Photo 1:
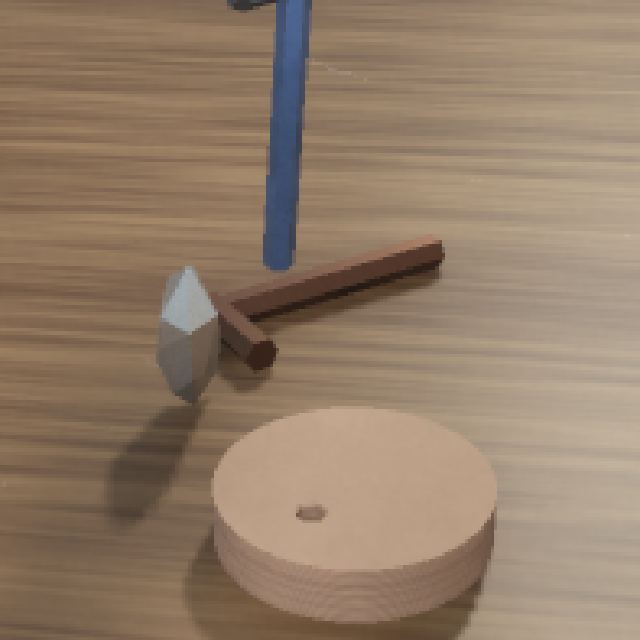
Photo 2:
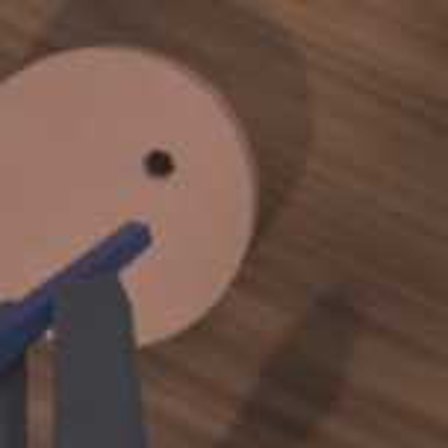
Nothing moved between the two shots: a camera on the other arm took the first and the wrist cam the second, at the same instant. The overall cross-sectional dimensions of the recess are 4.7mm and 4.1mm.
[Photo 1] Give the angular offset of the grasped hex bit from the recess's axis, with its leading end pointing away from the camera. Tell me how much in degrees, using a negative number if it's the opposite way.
-3

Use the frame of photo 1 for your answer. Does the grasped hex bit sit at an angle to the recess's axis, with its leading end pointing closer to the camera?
Yes

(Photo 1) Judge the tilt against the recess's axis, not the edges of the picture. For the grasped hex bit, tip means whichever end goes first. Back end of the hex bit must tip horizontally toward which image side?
Left

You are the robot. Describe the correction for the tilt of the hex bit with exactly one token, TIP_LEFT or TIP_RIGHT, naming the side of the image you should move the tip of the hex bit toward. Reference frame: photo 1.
TIP_RIGHT

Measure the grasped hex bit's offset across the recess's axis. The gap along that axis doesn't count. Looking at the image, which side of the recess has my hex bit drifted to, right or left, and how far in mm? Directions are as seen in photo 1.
Left, 4.4 mm

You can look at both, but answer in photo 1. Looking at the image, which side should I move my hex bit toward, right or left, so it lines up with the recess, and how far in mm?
Right, 4.4 mm

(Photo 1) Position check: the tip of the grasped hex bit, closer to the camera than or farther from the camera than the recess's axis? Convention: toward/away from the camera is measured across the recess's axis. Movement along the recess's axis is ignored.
Farther

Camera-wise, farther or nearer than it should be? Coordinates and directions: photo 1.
Farther
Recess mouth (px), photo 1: (310,512)
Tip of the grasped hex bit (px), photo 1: (277,265)
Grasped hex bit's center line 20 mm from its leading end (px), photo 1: (286,123)
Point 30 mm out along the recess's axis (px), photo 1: (310,336)
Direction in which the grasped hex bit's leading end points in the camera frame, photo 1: [-0.04, 0.83, 0.55]
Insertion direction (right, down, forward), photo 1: [0.03, 0.80, 0.60]
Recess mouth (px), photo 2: (158,165)
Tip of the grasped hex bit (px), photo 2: (136,237)
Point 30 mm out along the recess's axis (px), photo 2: (121,194)
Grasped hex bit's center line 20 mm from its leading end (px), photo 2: (90,272)
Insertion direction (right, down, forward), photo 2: [0.29, -0.07, 0.96]
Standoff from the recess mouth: 39.6 mm
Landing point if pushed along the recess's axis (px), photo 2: (183,191)
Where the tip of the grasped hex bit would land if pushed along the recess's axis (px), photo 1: (281,502)
